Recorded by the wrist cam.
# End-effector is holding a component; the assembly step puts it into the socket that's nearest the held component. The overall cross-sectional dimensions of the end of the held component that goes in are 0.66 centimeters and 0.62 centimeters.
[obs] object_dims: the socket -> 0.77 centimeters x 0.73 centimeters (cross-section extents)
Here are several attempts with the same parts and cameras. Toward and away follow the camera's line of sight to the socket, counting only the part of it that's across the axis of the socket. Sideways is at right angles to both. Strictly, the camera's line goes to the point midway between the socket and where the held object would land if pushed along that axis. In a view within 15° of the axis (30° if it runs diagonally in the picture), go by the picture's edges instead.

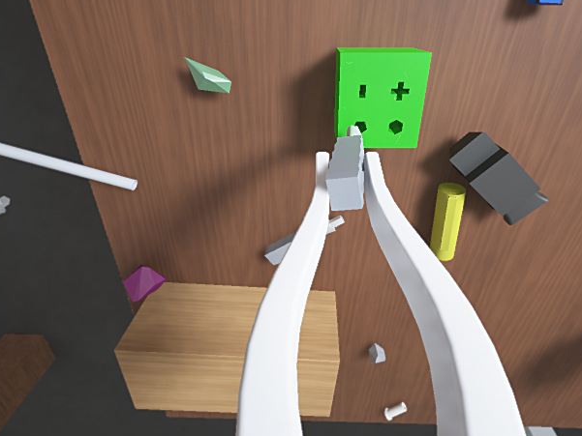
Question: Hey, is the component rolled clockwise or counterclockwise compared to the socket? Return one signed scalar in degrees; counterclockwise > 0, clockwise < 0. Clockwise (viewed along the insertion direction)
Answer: +11

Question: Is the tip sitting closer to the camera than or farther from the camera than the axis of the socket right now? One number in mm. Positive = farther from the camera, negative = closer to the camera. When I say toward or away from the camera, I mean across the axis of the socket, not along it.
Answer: -2

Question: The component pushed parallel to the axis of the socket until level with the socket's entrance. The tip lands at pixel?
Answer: (352, 126)

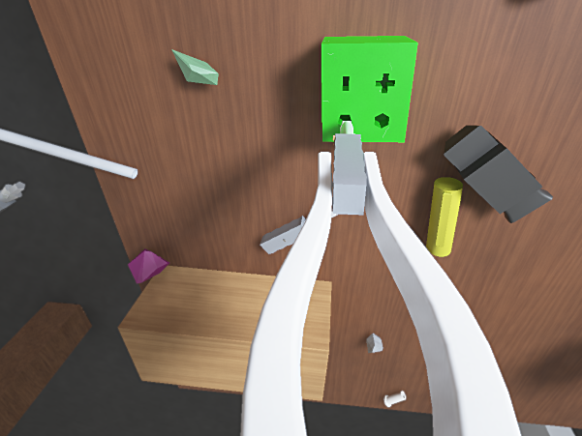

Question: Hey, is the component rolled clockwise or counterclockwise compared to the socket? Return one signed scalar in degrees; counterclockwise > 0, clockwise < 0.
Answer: -1

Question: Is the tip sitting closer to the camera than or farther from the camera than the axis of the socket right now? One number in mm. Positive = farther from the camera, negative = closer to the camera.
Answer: +1

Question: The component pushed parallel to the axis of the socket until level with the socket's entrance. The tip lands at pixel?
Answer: (346, 122)

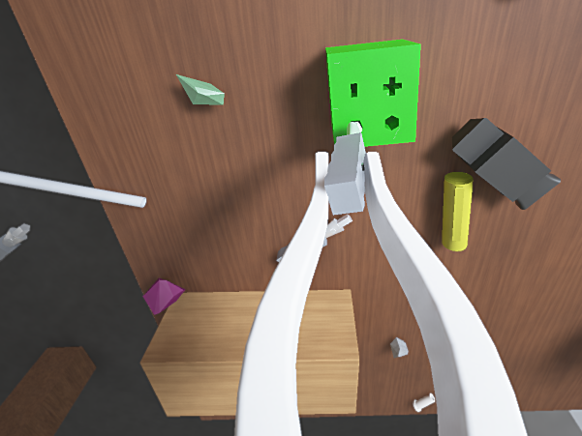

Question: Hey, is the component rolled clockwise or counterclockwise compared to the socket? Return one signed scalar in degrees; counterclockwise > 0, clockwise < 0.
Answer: +10

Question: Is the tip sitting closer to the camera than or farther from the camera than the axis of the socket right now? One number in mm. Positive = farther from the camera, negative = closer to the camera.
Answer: -2

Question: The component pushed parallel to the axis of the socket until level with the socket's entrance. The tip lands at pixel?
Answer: (353, 123)

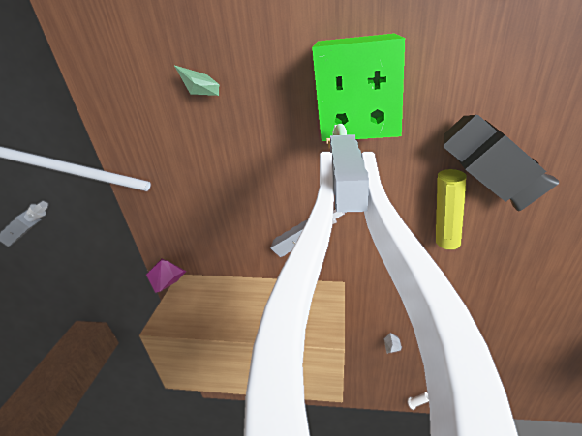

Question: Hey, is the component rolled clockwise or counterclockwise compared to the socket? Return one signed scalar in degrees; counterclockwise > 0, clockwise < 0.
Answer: -4

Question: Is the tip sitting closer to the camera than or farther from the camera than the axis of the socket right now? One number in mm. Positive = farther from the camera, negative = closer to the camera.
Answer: +2

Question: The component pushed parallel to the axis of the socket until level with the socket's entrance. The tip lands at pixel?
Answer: (338, 123)

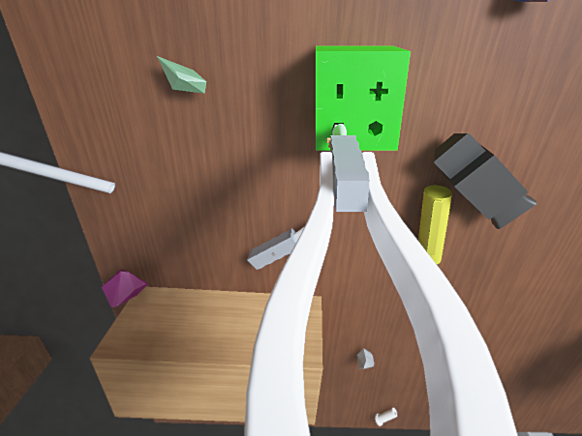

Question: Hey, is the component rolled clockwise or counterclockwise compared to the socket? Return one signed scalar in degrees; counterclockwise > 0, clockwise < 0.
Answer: 0

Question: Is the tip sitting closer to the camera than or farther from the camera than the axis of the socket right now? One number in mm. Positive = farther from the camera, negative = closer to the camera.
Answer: 0

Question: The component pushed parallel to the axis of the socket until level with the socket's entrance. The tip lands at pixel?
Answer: (338, 128)

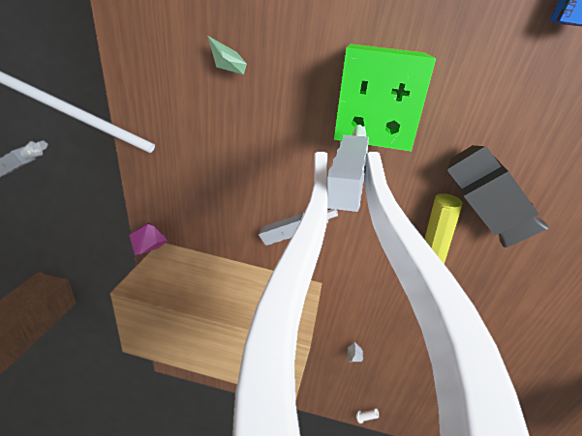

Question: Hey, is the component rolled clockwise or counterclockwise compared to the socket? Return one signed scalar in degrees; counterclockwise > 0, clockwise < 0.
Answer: +6

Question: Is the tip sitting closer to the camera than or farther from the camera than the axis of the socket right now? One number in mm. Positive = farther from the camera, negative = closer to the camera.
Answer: 0

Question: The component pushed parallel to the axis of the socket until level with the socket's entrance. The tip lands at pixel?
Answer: (360, 123)

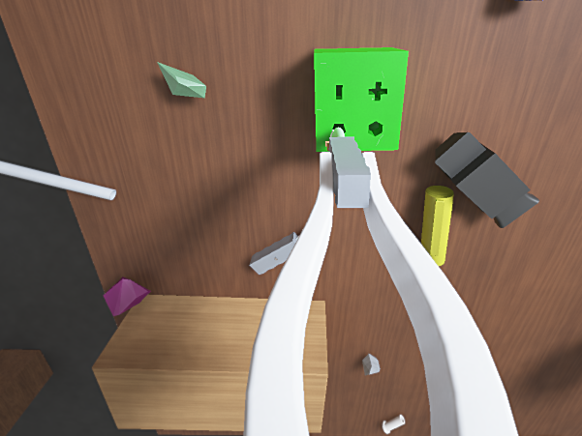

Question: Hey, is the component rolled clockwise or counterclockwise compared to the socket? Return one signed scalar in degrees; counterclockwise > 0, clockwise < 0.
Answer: -1

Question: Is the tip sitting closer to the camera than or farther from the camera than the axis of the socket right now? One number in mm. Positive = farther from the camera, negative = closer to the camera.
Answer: +2

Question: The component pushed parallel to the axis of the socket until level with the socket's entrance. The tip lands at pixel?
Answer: (336, 133)

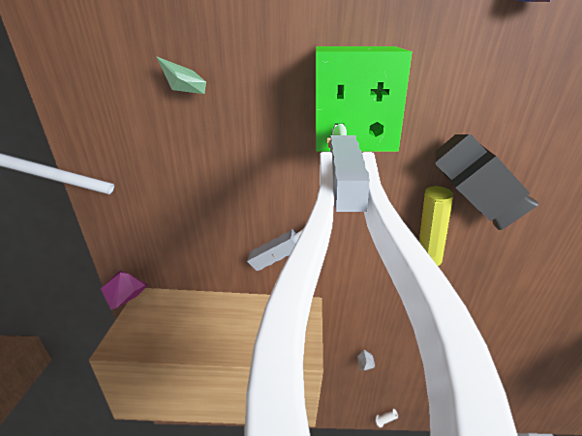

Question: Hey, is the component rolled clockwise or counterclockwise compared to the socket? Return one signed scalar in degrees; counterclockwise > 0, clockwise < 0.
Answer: 0

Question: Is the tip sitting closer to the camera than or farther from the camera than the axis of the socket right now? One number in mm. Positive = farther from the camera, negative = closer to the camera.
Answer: 0

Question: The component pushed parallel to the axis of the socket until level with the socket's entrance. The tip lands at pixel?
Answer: (338, 129)
